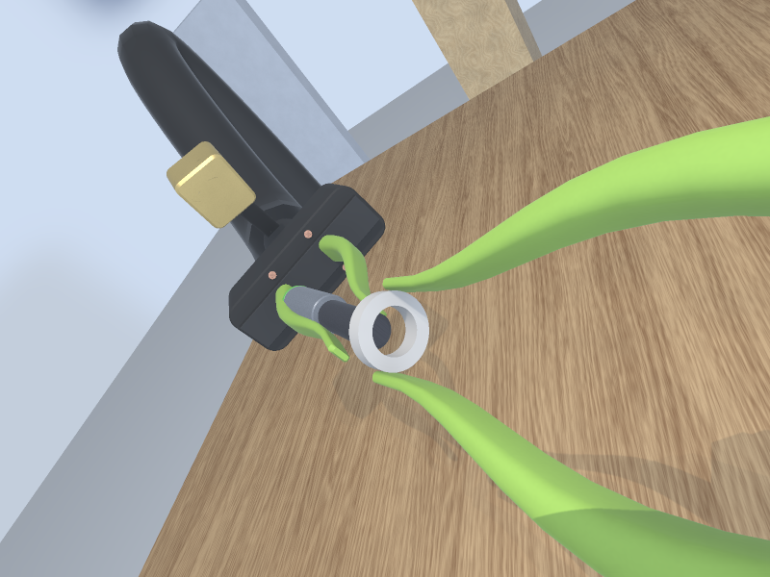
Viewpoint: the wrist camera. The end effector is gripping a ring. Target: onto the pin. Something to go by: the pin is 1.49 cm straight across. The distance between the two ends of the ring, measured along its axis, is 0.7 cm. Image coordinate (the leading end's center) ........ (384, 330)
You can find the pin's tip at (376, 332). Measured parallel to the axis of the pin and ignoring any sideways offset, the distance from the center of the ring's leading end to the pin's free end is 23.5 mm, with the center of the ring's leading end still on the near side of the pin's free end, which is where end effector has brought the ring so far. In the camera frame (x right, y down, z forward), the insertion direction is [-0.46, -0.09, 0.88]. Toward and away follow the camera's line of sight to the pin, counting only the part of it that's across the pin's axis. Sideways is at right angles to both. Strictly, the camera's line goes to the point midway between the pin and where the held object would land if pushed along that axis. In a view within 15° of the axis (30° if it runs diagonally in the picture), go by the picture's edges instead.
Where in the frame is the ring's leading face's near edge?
(350, 317)
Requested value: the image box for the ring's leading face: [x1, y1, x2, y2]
[348, 291, 417, 369]
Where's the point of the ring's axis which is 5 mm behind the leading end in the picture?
(392, 331)
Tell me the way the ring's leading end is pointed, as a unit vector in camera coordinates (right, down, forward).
[-0.48, 0.03, 0.88]
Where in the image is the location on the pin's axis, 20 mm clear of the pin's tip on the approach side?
(402, 342)
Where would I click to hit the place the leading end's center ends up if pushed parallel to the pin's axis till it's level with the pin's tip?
(355, 319)
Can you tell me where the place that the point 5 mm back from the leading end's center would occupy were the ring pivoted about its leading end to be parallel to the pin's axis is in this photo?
(391, 332)
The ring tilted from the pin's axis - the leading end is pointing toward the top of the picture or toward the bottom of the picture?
down
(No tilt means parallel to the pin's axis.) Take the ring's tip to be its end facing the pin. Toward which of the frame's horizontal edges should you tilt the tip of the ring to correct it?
Toward the top edge
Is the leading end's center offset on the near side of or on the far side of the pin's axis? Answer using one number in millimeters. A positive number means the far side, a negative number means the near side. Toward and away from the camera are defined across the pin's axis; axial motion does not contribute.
-10.4
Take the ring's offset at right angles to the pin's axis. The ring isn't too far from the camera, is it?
No, it isn't.
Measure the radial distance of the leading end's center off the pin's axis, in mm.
10.6 mm
